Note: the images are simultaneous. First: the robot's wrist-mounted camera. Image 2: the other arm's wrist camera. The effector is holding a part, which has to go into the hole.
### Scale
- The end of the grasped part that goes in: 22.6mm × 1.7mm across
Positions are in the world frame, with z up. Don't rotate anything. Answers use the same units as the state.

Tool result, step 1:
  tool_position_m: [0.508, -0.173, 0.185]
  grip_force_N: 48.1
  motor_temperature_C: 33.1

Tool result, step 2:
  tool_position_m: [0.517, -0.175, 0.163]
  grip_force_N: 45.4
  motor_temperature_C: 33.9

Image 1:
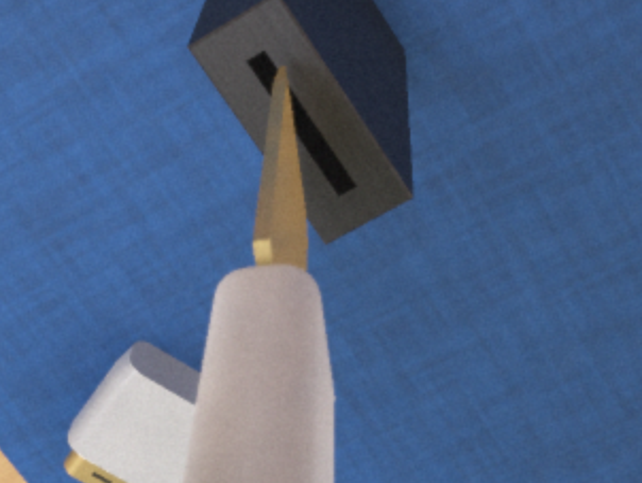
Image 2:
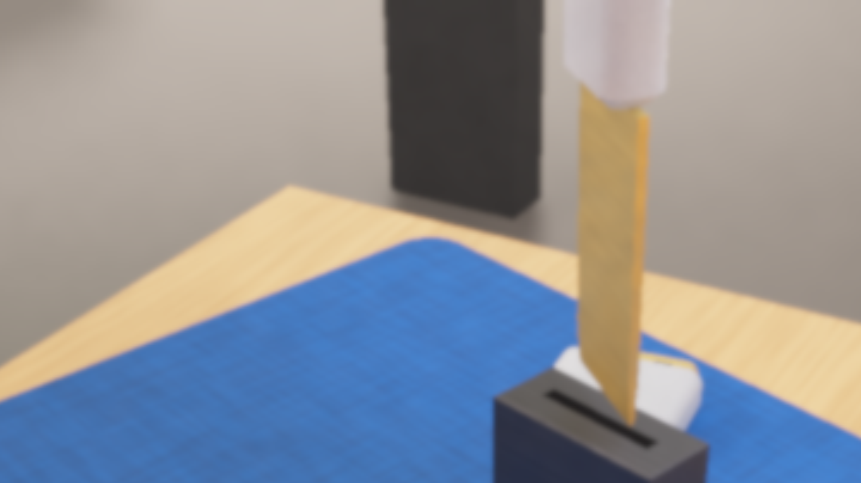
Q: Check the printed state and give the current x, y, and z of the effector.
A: [0.517, -0.175, 0.163]

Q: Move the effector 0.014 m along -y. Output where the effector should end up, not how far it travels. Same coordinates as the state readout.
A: [0.517, -0.189, 0.163]

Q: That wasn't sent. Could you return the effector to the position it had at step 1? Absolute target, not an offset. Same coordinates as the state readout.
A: [0.508, -0.173, 0.185]

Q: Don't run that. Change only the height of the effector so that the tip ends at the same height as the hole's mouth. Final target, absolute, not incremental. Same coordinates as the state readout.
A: [0.517, -0.175, 0.158]
